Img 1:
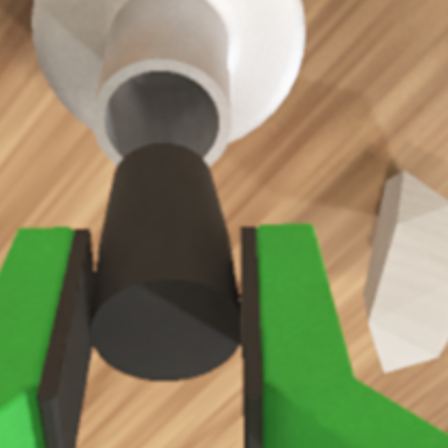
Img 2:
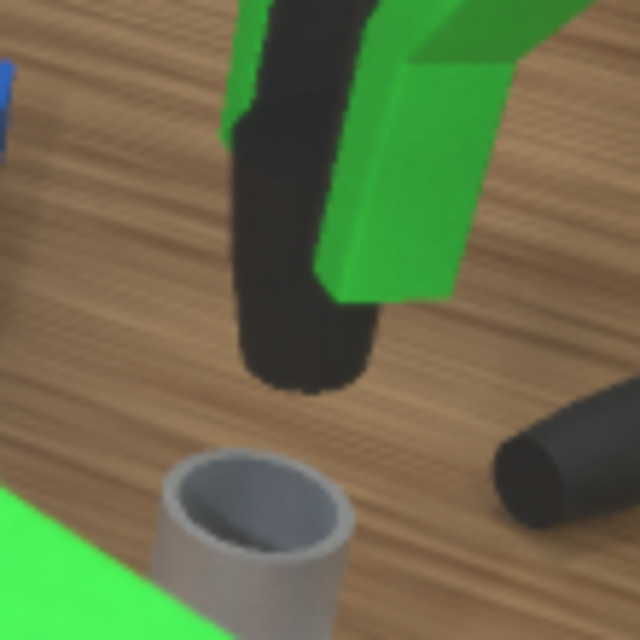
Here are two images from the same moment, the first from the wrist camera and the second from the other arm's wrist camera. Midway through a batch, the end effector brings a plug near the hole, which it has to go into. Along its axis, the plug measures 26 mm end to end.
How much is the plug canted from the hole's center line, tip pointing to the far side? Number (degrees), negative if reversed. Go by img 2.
+6
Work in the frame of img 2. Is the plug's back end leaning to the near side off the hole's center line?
Yes
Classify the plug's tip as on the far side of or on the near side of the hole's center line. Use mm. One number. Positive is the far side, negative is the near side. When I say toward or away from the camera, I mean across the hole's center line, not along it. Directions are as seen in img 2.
0
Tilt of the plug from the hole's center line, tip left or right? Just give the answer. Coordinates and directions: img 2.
Right
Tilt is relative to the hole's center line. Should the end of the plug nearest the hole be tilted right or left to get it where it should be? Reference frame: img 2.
left
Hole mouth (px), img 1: (162, 122)
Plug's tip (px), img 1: (162, 182)
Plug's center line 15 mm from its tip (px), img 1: (165, 264)
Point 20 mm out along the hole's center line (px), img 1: (155, 198)
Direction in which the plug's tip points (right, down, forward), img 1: [-0.08, -0.68, 0.73]
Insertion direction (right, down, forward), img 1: [-0.02, -0.58, 0.81]
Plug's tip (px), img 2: (304, 354)
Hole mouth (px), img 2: (258, 503)
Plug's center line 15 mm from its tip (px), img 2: (312, 232)
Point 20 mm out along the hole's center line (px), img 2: (288, 340)
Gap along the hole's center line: 19 mm
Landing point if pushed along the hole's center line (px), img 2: (275, 507)
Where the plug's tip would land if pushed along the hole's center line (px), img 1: (167, 112)
